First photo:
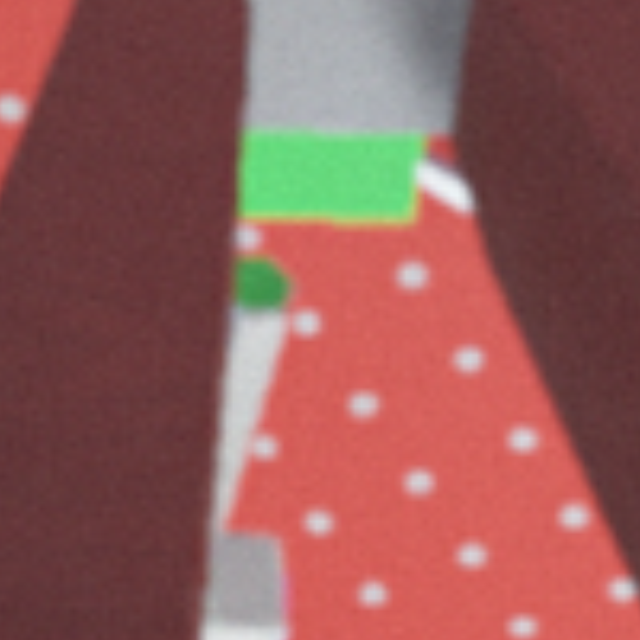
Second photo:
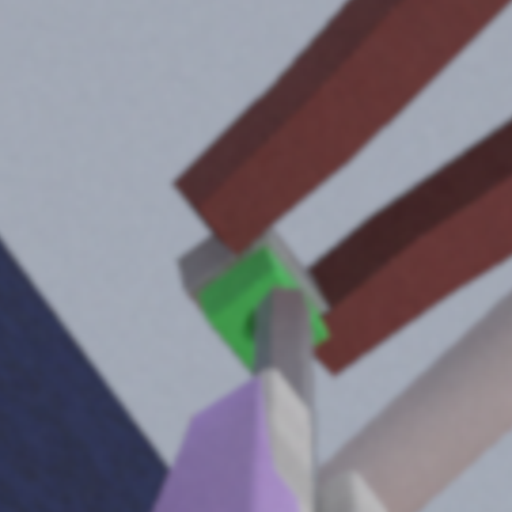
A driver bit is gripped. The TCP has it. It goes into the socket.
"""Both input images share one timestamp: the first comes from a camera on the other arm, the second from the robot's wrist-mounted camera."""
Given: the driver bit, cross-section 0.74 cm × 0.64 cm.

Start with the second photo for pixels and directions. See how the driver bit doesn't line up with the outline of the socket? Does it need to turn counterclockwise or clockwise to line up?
counterclockwise

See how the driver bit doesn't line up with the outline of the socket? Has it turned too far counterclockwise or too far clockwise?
clockwise

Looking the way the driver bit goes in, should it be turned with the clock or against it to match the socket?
Against it

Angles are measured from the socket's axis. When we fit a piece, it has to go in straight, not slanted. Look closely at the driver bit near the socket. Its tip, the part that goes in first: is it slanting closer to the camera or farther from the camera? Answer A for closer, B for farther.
B

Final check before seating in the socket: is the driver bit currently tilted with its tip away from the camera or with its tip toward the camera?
It is tilted with its tip 4° away from the camera.

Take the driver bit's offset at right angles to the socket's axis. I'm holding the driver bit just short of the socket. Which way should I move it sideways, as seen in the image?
Left.

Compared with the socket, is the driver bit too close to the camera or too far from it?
Too close

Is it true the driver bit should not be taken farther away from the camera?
No

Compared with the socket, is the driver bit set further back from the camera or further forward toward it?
Further forward

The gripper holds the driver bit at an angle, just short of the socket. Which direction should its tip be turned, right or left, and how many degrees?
Left, 9 degrees

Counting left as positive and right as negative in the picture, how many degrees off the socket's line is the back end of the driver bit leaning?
9°
